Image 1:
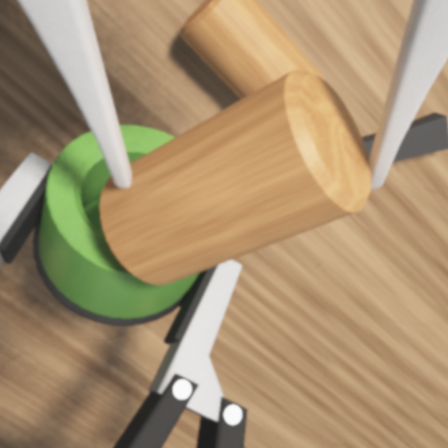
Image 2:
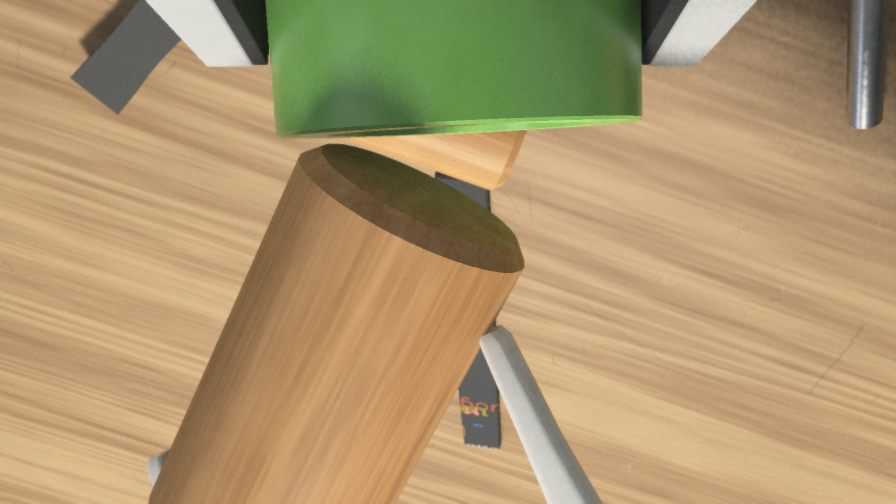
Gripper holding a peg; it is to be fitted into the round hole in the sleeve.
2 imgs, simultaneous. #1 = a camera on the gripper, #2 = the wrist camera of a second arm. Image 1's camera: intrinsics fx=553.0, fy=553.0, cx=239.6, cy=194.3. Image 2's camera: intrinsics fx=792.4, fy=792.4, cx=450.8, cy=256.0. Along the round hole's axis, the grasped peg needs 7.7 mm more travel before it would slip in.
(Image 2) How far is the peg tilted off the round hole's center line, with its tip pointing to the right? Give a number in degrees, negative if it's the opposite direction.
29
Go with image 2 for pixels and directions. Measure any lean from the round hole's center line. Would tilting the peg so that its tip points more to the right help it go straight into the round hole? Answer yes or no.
no
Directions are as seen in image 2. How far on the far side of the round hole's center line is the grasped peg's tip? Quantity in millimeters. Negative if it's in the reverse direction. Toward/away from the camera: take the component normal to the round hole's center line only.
-14
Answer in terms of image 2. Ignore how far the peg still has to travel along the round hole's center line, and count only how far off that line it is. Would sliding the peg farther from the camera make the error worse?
No
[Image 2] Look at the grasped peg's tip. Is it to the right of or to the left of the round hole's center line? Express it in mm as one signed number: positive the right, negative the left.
-5
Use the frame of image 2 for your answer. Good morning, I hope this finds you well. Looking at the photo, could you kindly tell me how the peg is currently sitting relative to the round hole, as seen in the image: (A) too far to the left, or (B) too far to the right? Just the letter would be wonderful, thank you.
A
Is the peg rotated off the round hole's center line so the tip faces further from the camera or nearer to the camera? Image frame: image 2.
Nearer
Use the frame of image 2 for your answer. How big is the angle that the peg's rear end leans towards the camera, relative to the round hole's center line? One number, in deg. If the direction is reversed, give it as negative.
-10
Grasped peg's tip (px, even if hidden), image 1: (144, 226)
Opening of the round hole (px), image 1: (142, 194)
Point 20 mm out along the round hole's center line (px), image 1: (160, 149)
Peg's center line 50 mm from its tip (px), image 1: (318, 144)
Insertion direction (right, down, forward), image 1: [-0.35, 0.55, 0.76]
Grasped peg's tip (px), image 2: (421, 193)
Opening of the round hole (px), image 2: (458, 129)
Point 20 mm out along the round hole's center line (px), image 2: (465, 273)
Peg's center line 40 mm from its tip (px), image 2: (292, 455)
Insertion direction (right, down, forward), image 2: [-0.05, -0.99, -0.13]
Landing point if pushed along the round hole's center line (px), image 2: (418, 129)
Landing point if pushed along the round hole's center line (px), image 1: (137, 242)
